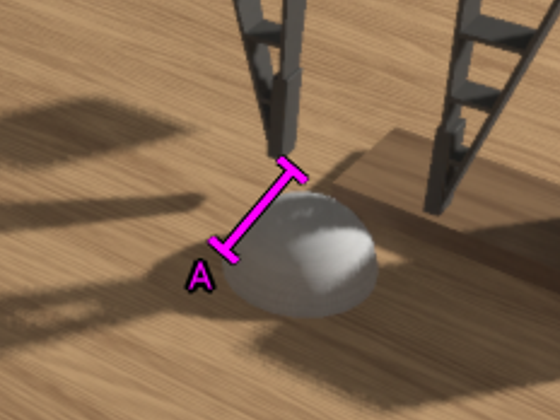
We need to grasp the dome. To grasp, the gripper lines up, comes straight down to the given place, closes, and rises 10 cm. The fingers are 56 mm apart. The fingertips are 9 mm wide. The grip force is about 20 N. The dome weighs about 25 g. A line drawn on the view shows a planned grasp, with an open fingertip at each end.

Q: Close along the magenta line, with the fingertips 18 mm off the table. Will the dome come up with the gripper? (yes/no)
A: no
